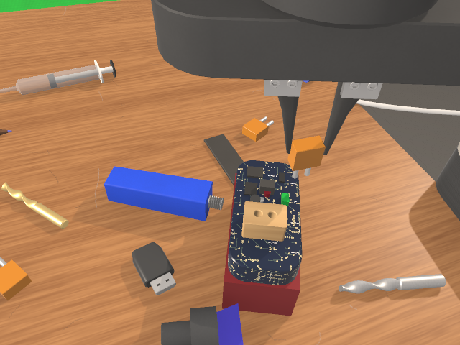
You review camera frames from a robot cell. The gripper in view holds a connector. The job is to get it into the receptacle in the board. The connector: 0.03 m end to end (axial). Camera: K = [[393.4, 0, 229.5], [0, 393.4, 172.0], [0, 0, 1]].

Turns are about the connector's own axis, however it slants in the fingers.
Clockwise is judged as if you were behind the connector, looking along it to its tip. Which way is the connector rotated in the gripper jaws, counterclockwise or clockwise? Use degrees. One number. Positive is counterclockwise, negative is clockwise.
16.9

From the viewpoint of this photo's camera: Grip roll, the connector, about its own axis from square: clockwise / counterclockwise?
Counterclockwise
